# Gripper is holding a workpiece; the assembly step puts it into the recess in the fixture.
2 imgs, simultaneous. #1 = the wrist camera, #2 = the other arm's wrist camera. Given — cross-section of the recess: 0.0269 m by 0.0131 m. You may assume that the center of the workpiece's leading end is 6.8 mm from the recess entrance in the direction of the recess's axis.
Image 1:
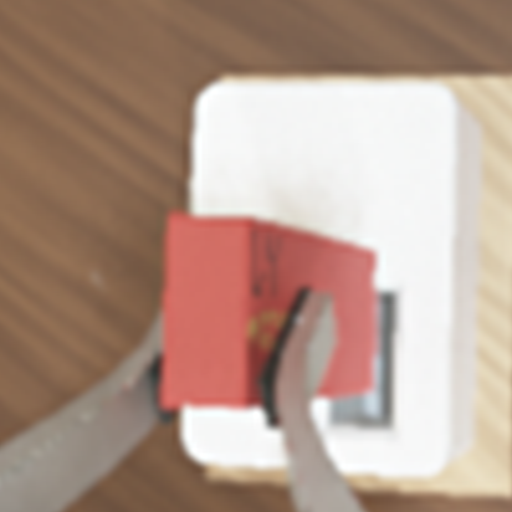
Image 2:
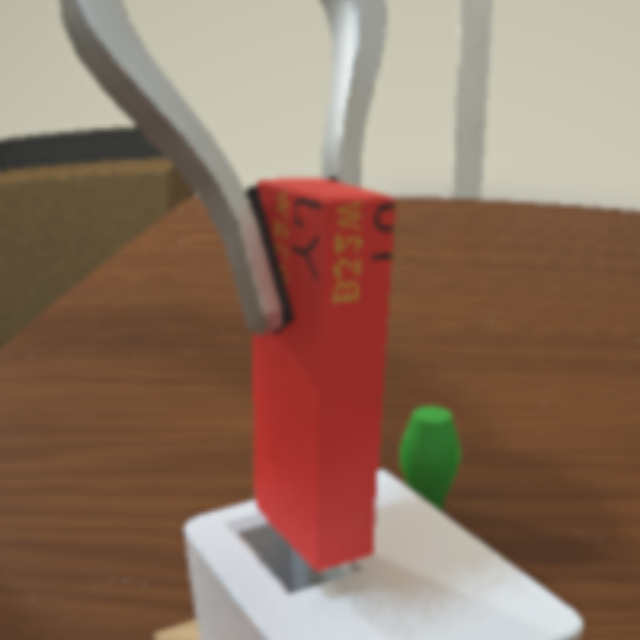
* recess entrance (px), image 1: (359, 359)
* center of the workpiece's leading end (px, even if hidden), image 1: (344, 319)
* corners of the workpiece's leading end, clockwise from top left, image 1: (319, 251), (375, 252), (371, 387), (314, 384)
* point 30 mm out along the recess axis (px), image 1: (316, 364)
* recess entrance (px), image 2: (290, 545)
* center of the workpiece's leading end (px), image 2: (311, 532)
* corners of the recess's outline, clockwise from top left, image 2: (235, 524), (288, 508), (349, 567), (291, 587)
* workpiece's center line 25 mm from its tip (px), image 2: (313, 416)
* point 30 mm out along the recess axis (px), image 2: (284, 413)
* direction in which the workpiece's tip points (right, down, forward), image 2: [-0.07, 0.88, 0.46]
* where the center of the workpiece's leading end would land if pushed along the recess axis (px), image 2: (312, 561)
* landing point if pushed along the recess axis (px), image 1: (353, 319)
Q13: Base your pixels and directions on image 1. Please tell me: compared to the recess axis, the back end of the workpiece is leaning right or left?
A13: left
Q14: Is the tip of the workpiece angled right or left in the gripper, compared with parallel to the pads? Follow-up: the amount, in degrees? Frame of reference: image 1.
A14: 4° right
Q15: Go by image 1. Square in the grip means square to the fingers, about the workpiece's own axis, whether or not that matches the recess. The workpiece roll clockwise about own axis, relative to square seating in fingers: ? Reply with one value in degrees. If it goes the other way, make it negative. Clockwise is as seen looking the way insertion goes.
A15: 0
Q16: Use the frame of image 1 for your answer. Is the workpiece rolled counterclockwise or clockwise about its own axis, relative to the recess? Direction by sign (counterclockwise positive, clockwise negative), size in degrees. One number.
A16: 0
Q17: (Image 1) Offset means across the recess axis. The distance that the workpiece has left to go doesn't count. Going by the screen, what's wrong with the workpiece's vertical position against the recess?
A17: It's high
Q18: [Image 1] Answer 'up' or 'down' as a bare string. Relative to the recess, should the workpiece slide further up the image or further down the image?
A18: down
